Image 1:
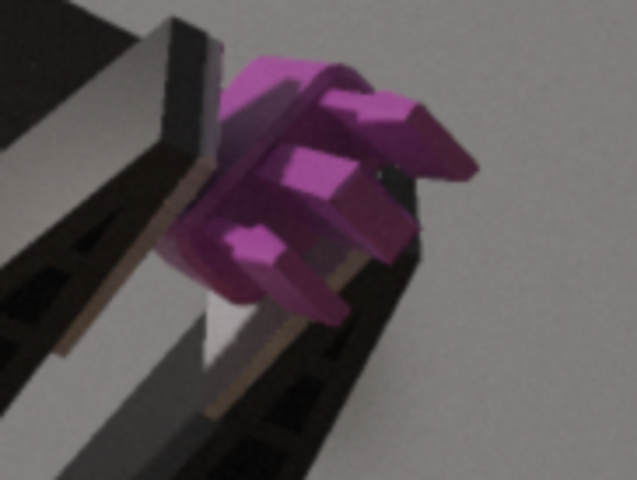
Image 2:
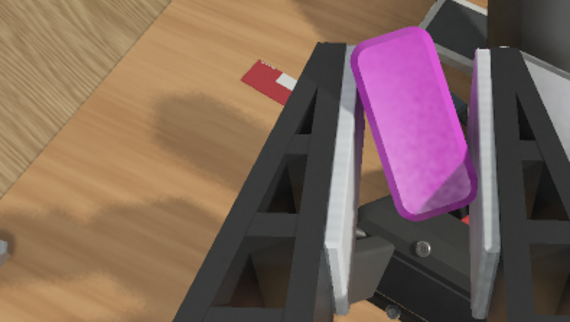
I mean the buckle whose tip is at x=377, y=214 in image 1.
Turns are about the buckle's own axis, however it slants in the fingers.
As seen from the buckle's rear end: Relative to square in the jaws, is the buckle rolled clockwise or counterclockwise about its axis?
Counterclockwise
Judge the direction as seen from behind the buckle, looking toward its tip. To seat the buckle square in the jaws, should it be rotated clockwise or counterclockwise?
Clockwise
